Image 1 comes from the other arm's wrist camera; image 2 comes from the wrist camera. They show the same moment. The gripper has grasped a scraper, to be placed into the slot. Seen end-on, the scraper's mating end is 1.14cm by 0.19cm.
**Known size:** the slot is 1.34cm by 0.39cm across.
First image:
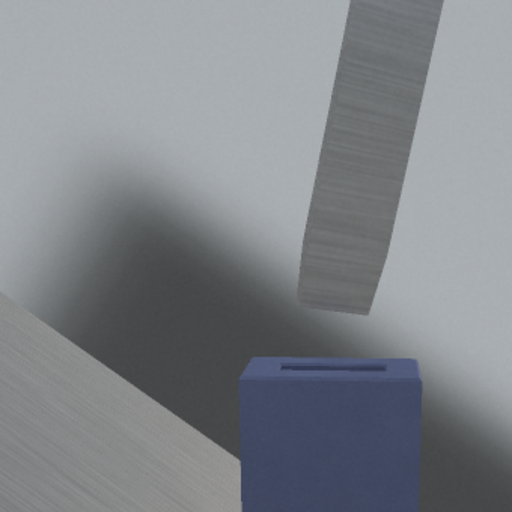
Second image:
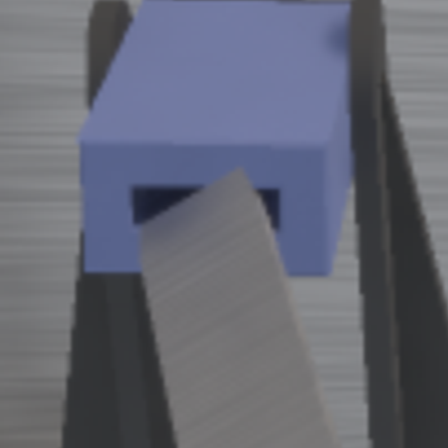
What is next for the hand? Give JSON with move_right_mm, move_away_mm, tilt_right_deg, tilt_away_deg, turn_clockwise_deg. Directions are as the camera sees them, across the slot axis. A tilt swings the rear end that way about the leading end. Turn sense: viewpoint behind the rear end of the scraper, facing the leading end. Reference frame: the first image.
{"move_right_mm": 0.0, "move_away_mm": -3.3, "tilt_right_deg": -12, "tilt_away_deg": 0, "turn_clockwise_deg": 29}
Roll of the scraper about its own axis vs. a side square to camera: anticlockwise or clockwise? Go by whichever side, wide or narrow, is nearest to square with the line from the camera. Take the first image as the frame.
anticlockwise
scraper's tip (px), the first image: (332, 310)
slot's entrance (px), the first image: (332, 366)
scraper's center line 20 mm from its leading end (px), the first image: (365, 153)
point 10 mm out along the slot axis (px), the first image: (332, 288)
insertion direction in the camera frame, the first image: [0.00, 0.96, 0.28]
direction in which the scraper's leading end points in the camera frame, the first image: [-0.20, 0.94, 0.28]
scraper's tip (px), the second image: (193, 200)
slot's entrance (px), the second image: (205, 209)
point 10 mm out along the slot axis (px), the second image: (192, 248)
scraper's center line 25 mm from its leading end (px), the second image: (220, 302)
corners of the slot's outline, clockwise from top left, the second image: (130, 186), (278, 190), (279, 231), (132, 227)
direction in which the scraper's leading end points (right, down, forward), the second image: [-0.16, -0.46, 0.87]
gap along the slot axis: 6.8 mm
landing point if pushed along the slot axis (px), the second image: (202, 174)
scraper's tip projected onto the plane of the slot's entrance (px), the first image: (332, 361)
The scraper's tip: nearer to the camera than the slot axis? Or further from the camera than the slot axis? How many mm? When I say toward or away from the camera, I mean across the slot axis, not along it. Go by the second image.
nearer, 3.0 mm
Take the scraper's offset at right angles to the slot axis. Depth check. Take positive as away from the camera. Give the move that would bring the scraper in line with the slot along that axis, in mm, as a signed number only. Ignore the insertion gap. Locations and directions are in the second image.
+3.0
